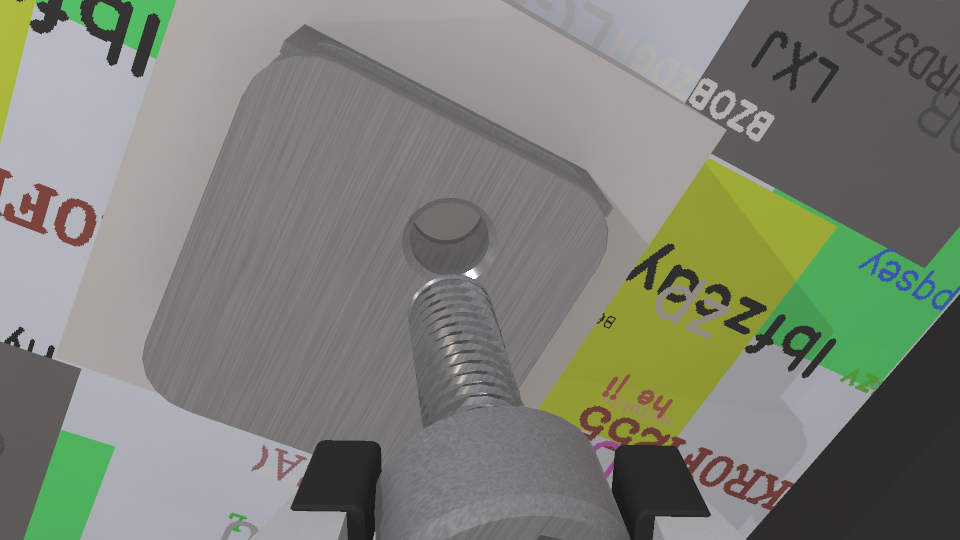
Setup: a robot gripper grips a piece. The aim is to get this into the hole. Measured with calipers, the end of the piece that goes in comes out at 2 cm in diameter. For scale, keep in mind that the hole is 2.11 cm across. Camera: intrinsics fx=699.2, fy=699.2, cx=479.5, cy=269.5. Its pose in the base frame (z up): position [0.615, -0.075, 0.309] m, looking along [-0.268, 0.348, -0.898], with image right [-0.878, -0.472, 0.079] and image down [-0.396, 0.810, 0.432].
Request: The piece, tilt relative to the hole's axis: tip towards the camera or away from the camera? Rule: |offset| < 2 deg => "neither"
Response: Towards
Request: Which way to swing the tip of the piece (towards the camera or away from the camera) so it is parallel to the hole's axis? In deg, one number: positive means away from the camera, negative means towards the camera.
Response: 5.8
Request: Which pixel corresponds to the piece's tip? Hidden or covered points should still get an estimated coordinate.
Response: (449,308)
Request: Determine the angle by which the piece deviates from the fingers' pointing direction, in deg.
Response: 16.7 deg
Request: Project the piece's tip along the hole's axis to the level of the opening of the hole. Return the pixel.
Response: (446,262)
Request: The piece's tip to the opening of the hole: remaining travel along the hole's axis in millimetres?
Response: 25.0 mm
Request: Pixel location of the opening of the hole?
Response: (450,243)
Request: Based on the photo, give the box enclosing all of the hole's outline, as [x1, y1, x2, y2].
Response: [409, 205, 489, 278]
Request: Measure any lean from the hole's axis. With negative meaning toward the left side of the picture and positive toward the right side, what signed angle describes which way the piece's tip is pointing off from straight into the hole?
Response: -4.1°
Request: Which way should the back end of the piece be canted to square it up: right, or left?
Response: It should be canted left.
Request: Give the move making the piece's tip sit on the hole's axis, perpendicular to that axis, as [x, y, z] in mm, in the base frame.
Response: [1.6, -5.5, 0.0]
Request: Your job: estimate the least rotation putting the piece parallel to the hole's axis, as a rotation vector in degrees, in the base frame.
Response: [3, 7, 0]
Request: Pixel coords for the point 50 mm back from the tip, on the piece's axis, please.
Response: (484,469)
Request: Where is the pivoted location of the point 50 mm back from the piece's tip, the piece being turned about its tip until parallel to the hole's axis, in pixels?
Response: (461,450)
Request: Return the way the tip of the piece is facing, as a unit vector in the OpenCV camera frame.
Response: [-0.16, -0.51, 0.84]
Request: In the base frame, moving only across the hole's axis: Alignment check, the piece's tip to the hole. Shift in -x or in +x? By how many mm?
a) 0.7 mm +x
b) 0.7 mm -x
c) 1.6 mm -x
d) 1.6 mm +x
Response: d
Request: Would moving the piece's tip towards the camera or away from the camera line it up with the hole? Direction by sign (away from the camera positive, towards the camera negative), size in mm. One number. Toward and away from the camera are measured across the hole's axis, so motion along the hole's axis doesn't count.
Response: -5.5
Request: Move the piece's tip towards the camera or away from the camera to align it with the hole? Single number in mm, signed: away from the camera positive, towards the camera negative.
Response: -5.5
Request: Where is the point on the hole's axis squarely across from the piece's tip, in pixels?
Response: (454,286)
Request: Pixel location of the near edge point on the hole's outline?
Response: (446,205)
